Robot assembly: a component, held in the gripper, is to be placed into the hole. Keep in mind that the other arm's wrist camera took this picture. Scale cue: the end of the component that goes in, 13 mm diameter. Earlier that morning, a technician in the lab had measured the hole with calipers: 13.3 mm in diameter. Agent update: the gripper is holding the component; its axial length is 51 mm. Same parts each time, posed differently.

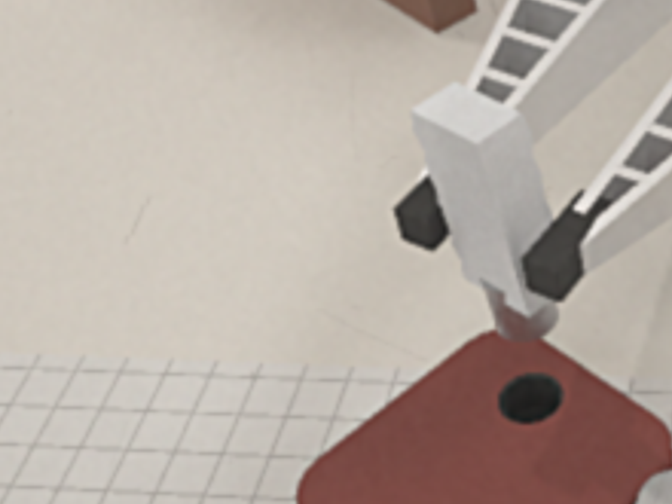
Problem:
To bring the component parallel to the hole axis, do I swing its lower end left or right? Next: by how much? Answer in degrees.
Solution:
left, 2.7°

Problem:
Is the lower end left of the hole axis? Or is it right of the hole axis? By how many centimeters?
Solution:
right, 0.3 cm

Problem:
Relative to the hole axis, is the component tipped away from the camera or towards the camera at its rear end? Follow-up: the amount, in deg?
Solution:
away, 4.3°

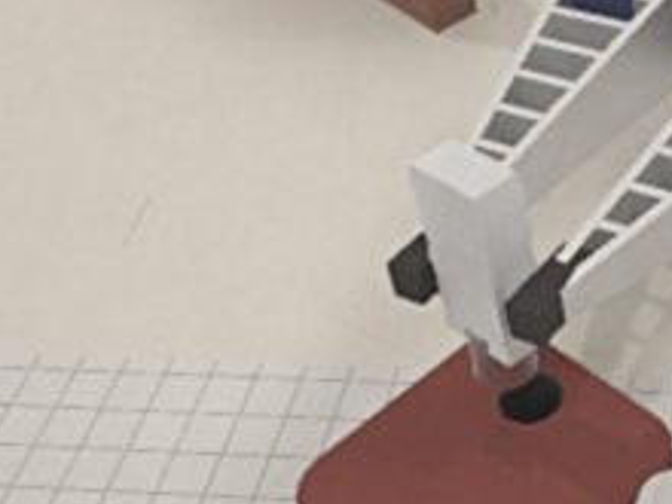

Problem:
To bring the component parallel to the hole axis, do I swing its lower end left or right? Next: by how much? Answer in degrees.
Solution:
right, 1.5°

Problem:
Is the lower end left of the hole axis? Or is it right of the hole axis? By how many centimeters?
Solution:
left, 0.3 cm

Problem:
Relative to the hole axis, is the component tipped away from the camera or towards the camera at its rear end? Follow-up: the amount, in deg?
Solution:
away, 5.4°

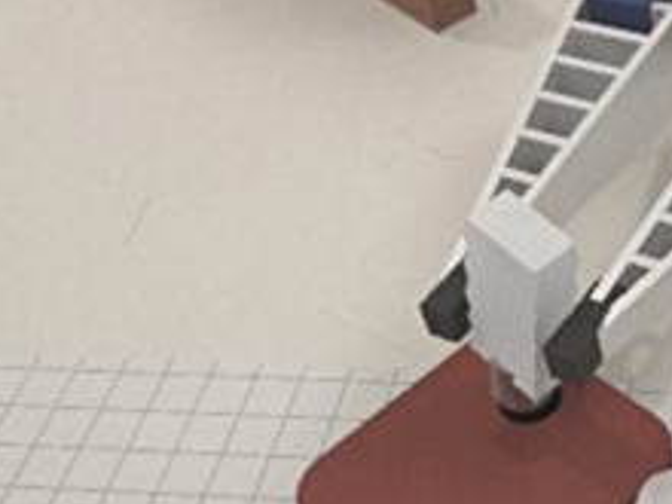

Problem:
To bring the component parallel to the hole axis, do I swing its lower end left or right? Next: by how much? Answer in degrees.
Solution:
right, 7.4°

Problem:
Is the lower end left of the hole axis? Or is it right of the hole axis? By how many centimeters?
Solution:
left, 0.1 cm

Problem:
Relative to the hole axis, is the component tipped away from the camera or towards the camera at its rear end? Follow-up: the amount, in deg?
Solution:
towards, 7.7°

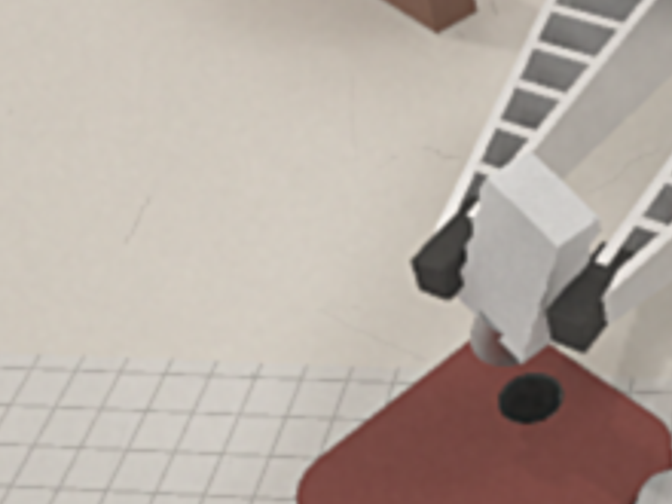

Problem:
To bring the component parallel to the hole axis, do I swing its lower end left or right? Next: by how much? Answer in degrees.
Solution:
right, 15.2°

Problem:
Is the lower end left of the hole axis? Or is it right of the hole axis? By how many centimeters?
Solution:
left, 0.3 cm

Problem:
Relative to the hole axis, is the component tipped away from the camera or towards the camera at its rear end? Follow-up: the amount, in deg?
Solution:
towards, 15.9°

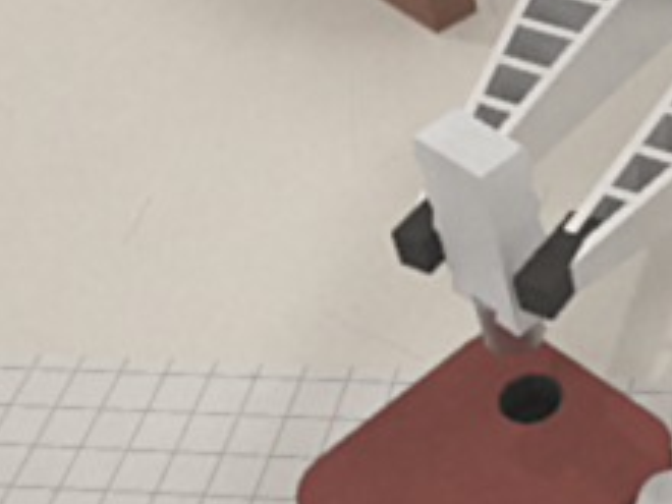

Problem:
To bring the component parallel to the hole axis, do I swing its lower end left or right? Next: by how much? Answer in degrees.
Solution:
0.0°

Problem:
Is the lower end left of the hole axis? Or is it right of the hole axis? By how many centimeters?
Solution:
0.0 cm

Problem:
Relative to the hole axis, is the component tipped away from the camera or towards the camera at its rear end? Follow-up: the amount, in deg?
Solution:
0.0°

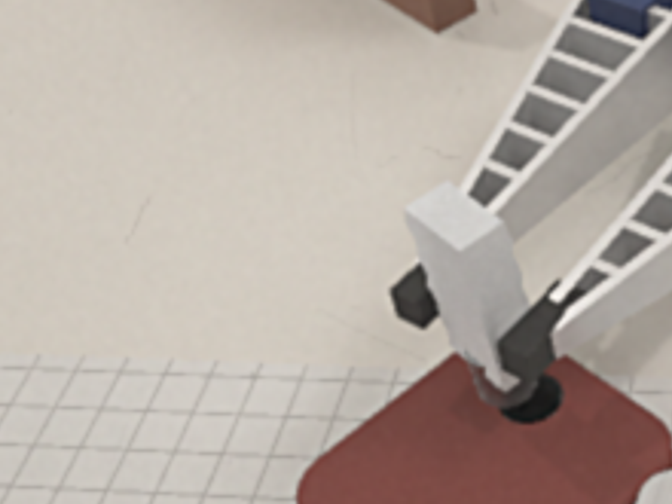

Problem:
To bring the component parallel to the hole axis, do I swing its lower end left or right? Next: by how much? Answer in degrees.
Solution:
left, 2.1°

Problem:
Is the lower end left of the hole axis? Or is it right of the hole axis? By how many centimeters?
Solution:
left, 0.4 cm

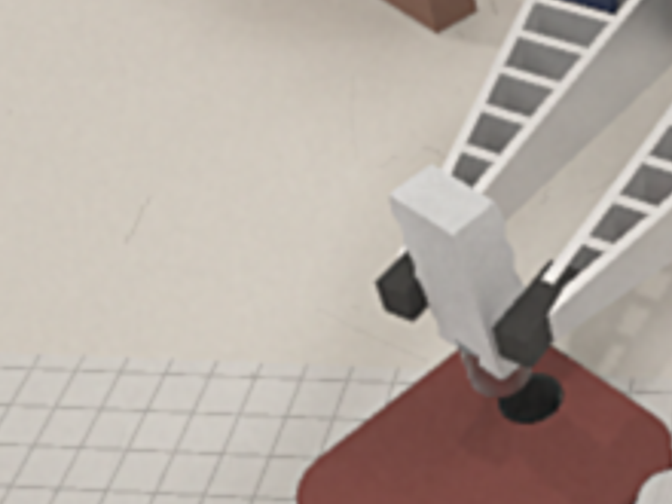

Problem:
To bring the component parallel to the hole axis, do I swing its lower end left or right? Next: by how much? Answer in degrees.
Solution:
left, 2.6°

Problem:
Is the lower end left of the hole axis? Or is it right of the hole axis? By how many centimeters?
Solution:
left, 0.5 cm

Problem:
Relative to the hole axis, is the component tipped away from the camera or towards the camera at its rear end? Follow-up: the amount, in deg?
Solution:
towards, 0.1°

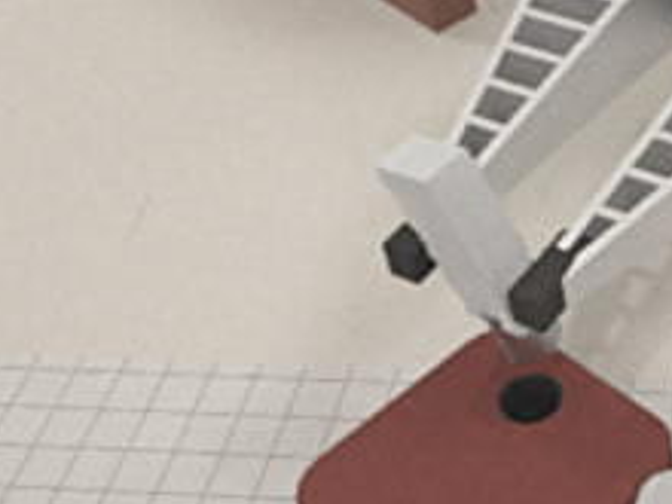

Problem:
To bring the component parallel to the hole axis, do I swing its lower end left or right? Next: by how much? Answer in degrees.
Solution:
left, 15.4°

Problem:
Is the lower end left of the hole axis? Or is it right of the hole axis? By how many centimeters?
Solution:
right, 0.4 cm

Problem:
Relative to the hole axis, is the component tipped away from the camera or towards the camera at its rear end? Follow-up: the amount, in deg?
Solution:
away, 10.7°
